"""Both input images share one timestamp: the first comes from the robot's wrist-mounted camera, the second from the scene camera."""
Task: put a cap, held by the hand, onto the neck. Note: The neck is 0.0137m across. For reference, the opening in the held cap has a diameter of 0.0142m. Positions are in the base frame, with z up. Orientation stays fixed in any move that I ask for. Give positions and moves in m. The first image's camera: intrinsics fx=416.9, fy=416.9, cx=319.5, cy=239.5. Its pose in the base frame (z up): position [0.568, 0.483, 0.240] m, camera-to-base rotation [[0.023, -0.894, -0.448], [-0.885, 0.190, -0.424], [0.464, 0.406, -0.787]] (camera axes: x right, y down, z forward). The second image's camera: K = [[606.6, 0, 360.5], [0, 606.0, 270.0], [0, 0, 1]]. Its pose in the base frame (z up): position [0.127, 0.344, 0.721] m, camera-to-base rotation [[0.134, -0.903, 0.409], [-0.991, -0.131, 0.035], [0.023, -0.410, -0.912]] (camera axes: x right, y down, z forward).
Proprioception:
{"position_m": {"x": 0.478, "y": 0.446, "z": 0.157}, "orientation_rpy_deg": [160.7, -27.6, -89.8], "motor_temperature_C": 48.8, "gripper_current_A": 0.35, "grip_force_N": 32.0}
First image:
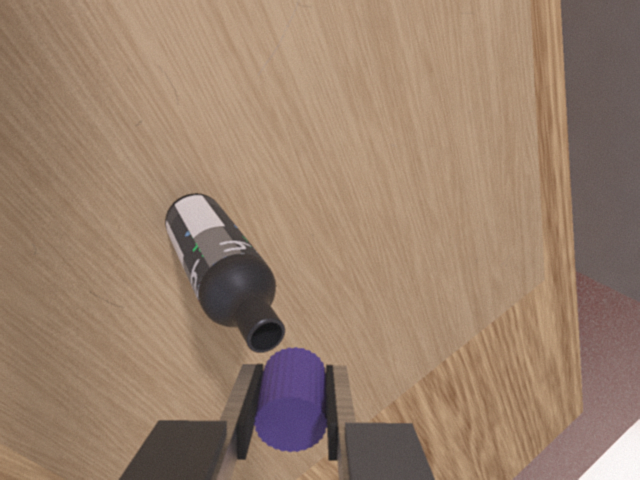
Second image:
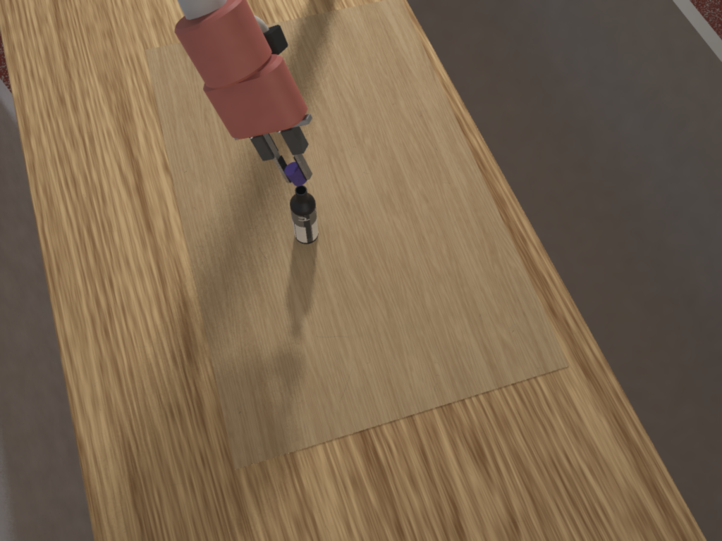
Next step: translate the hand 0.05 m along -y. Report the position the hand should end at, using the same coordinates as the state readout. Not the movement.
{"x": 0.478, "y": 0.396, "z": 0.157}

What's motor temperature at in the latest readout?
48.8 C
